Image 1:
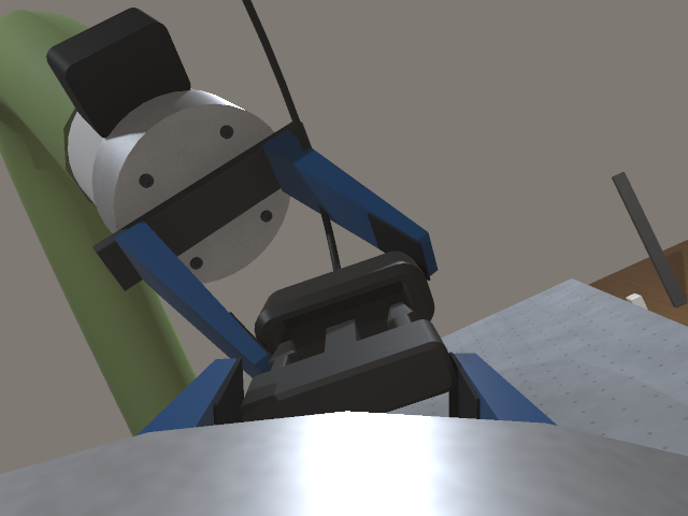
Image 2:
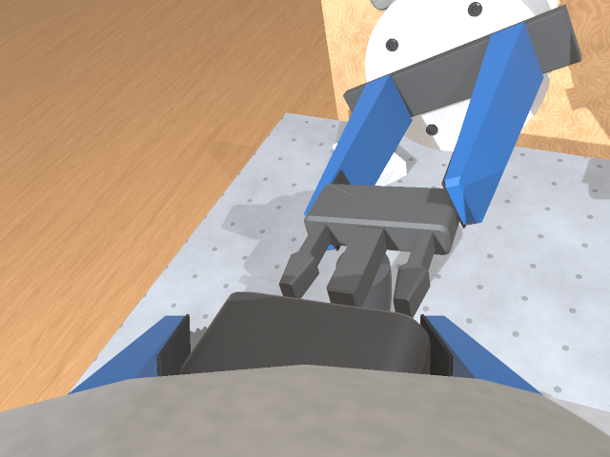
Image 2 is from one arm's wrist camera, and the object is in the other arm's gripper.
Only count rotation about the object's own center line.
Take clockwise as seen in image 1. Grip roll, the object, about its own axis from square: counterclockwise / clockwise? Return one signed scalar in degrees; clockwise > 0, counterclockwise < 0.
-18
